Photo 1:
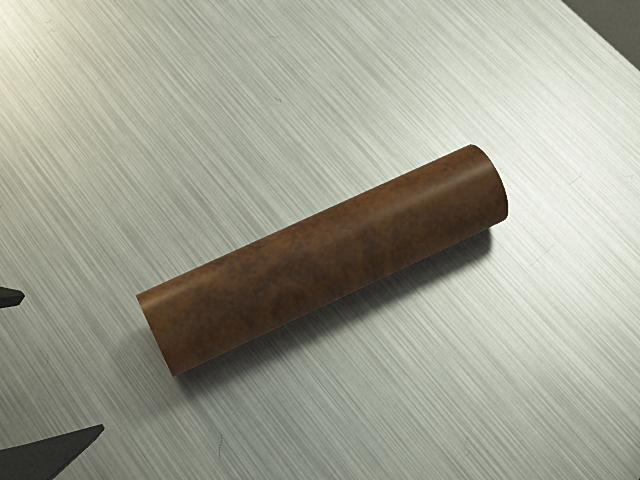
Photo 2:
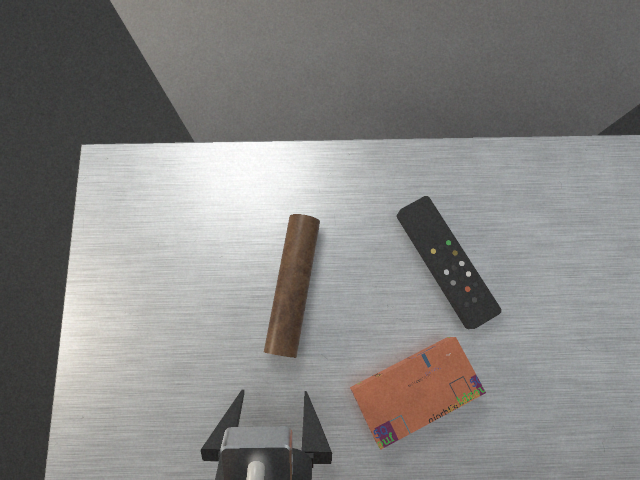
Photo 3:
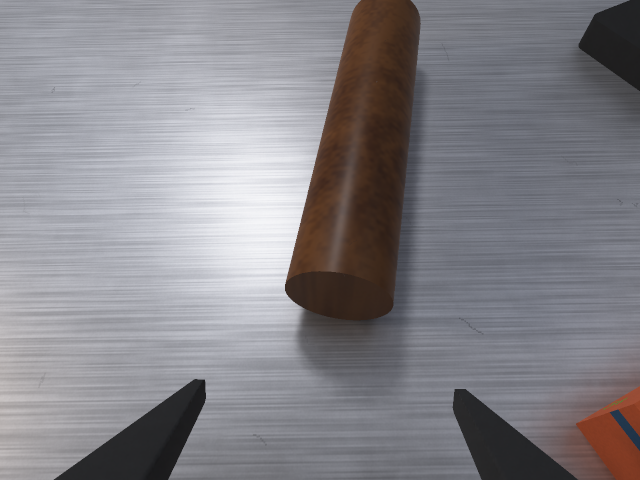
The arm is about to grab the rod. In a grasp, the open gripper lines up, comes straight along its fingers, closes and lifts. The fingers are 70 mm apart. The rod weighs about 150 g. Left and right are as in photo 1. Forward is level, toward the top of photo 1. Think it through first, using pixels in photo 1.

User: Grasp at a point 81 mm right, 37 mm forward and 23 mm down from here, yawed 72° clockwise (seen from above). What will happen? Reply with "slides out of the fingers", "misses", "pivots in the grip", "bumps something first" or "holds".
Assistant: Open fingertips: (204, 359) and (298, 248)
Their height above the table: 23 mm
Way in: a finger hits the rod at (161, 318).
Answer: bumps something first
